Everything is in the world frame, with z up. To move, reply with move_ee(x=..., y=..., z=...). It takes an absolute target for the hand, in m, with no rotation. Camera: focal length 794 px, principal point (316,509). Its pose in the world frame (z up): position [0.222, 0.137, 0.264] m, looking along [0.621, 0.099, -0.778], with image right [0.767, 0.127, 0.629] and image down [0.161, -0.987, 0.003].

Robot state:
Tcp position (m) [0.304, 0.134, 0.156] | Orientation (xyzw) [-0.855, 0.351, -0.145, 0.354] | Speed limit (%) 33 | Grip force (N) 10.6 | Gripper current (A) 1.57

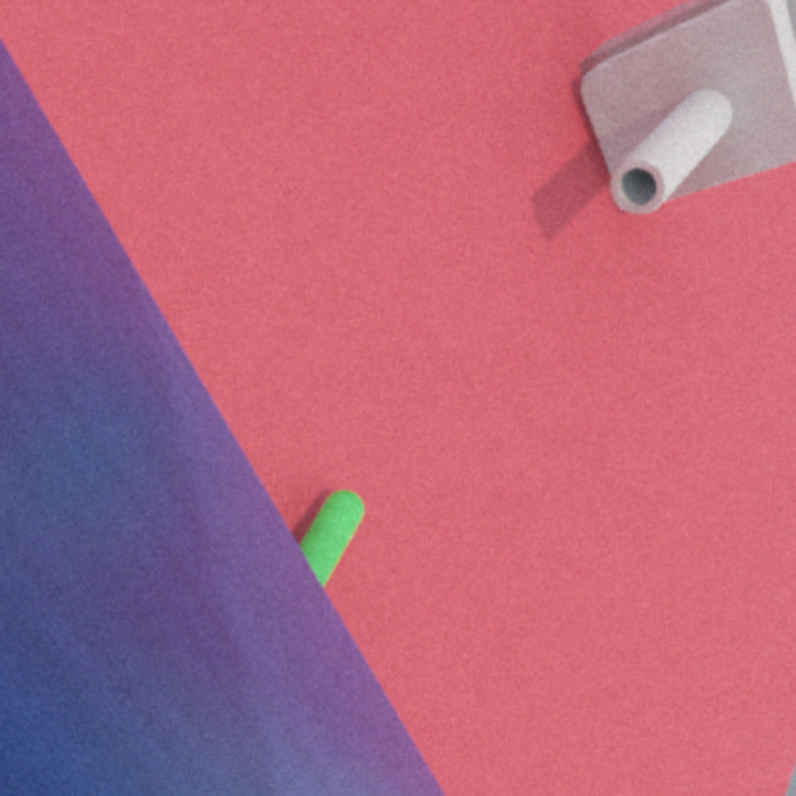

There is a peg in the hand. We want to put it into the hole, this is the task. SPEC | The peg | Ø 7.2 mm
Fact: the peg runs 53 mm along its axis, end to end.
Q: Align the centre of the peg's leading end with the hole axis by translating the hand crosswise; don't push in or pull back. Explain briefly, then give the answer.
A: Now at [0.304, 0.134, 0.156]
Move by [-0.010, 0.009, 0.023]
x: 0.304 - 0.010 = 0.294
y: 0.134 + 0.009 = 0.143
z: 0.156 + 0.023 = 0.179
=> move_ee(x=0.294, y=0.143, z=0.179)
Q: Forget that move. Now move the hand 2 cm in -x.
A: move_ee(x=0.284, y=0.134, z=0.156)
